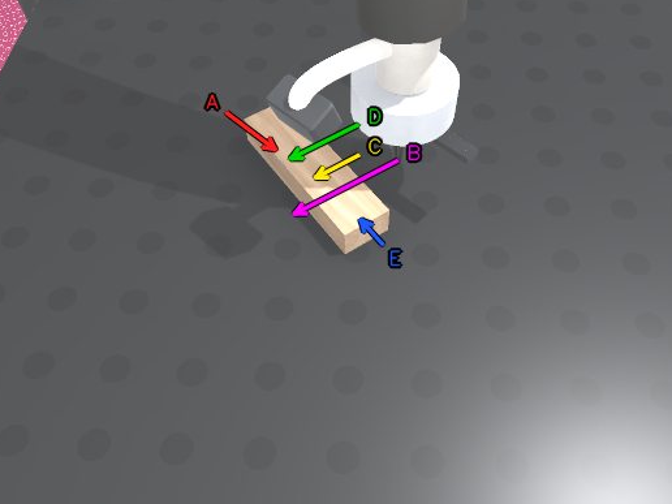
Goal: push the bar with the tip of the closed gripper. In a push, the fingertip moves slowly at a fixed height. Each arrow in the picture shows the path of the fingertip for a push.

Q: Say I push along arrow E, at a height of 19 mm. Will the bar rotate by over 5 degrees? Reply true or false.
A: false
